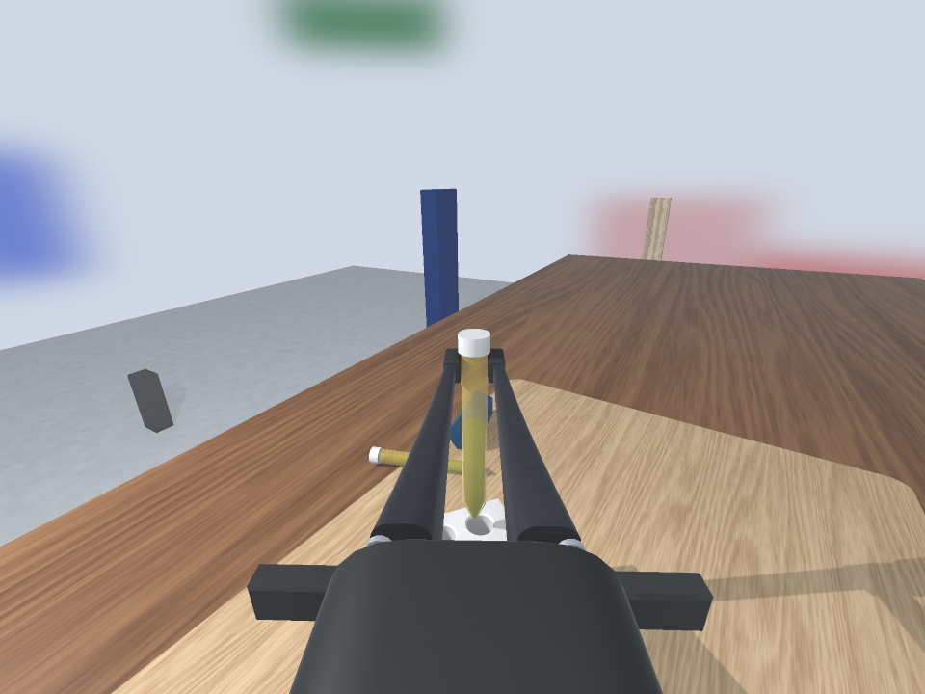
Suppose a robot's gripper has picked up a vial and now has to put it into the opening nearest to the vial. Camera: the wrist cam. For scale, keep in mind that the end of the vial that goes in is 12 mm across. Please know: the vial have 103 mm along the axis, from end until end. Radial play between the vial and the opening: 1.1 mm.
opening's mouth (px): [480, 523]
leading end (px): [474, 517]
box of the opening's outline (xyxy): [467, 513, 493, 533]
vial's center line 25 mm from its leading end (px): [474, 478]
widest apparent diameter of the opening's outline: 26 px
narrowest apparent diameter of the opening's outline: 20 px
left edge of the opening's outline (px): [467, 523]
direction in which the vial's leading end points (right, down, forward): [0.02, 0.93, 0.37]
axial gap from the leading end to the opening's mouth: 7 mm
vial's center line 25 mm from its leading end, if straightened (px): [474, 478]
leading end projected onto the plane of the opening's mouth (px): [474, 526]
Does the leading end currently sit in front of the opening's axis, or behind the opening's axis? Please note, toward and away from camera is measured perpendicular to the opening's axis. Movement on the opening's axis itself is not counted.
in front
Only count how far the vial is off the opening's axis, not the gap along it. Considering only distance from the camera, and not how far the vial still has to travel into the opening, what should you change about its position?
Move it farther from the camera
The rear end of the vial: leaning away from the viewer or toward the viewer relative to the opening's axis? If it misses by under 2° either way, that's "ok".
ok
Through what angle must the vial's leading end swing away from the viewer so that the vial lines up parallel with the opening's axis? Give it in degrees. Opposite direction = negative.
0
